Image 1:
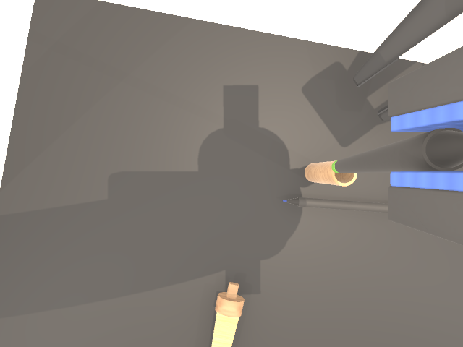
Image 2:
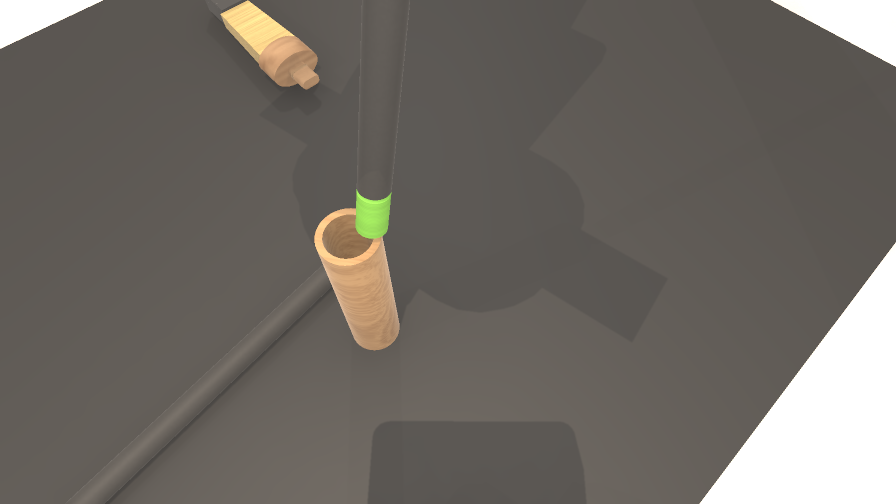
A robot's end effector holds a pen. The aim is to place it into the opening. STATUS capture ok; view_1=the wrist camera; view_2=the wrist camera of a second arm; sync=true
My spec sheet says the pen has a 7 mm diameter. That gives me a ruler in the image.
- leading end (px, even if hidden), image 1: (337, 166)
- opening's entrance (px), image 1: (344, 173)
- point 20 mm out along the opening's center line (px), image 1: (361, 173)
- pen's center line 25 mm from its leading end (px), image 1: (345, 165)
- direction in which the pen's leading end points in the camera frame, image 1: [0.22, 0.00, 0.98]
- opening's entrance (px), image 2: (348, 236)
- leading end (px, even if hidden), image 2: (371, 229)
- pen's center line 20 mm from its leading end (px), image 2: (375, 160)
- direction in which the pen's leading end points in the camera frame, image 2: [-0.15, 0.63, 0.76]
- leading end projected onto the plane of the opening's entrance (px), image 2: (372, 231)
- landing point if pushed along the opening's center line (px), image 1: (337, 166)

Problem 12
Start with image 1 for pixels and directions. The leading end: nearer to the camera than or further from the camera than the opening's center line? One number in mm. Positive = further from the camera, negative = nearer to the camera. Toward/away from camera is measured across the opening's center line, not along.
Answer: -4.0

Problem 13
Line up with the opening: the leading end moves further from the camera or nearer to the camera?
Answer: further

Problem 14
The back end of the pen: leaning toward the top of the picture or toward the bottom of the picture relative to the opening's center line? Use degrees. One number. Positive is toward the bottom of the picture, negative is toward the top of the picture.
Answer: -0.7

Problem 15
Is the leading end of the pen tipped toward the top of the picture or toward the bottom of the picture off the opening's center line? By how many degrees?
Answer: 0.7° down

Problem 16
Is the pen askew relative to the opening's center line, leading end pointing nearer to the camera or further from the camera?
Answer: further

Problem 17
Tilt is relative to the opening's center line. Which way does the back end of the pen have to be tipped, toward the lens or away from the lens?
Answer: Away from the lens
